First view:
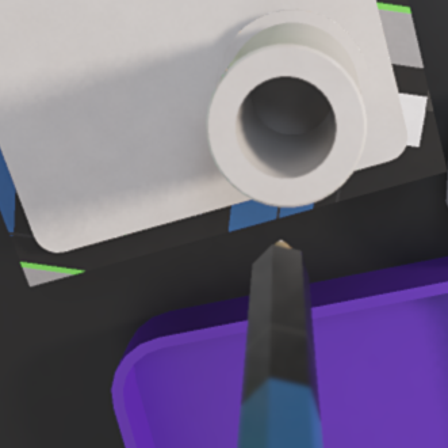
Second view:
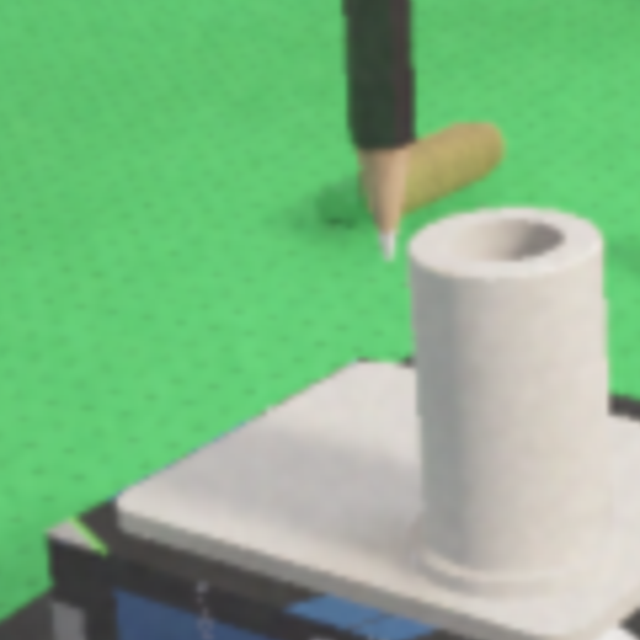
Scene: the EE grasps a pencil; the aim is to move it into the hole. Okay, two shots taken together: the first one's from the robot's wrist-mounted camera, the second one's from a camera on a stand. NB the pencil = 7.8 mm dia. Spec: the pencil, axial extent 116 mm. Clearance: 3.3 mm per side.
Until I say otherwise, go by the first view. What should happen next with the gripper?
Tilt the pencil's tail end 2° left, pivoting on its leading end. Move the pencil 16.3 mm up in the image. Then push it straight in.
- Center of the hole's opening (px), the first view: (286, 128)
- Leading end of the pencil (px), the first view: (280, 243)
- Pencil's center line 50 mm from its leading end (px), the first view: (280, 372)
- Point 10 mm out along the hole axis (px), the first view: (283, 141)
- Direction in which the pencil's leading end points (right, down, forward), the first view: [0.00, -0.38, 0.93]
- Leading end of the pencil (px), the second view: (387, 258)
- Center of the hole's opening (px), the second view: (504, 240)
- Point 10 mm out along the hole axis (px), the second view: (499, 159)
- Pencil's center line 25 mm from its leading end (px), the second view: (379, 49)
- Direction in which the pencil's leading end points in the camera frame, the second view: [0.02, 0.97, 0.25]
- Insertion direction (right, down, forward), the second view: [0.04, 0.97, 0.22]
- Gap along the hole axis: 2.0 mm
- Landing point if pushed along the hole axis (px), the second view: (389, 275)
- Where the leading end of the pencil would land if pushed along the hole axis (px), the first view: (281, 239)
